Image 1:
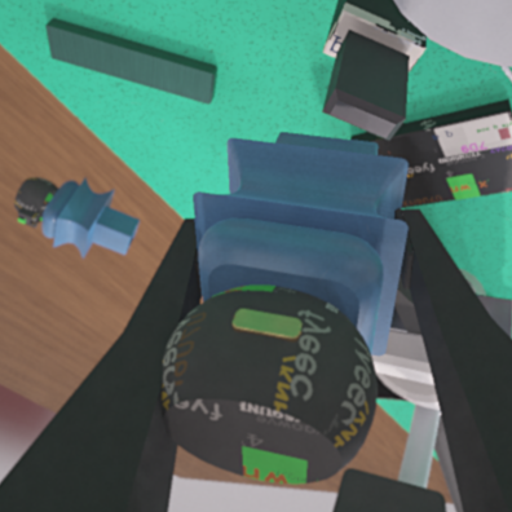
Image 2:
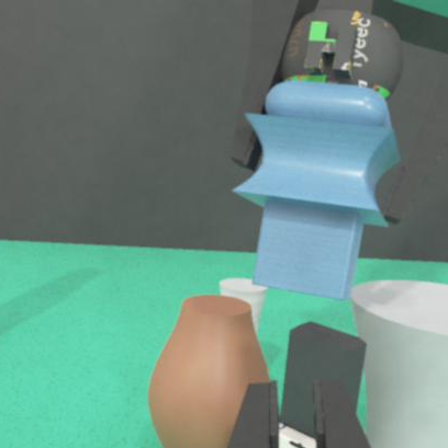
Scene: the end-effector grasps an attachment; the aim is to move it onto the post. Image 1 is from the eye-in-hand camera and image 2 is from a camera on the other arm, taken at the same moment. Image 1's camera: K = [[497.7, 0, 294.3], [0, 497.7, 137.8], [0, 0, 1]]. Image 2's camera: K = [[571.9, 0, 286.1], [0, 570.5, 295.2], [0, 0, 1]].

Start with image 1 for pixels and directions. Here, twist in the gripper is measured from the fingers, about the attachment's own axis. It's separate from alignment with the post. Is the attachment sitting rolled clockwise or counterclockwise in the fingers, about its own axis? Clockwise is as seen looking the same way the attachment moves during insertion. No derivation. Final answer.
Clockwise
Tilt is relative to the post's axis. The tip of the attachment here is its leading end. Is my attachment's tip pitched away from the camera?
Yes.
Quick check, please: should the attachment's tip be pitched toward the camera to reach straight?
Yes
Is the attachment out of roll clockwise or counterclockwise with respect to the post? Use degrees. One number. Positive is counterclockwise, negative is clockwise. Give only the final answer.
21
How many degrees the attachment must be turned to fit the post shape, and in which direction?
21° clockwise
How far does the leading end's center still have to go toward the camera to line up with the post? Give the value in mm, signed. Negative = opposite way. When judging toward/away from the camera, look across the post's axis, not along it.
6
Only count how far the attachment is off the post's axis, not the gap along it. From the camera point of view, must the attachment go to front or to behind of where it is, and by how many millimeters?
To front, 6 mm
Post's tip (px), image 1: (362, 119)
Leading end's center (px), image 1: (326, 160)
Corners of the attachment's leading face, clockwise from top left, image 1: (278, 130), (378, 142), (372, 189), (278, 176)
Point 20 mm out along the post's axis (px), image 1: (354, 170)
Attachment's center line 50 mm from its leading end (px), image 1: (289, 296)
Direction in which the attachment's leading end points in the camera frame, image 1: [0.20, -0.49, 0.85]
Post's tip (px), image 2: (328, 330)
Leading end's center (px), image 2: (301, 292)
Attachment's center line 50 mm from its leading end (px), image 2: (330, 123)
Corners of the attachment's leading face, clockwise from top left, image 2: (250, 284), (265, 285), (350, 300), (343, 300)
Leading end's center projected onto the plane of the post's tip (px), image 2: (297, 331)
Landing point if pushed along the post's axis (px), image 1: (332, 130)
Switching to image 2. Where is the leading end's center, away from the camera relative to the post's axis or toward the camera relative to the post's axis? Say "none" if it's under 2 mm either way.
Toward
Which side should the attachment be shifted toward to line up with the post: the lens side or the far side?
the far side
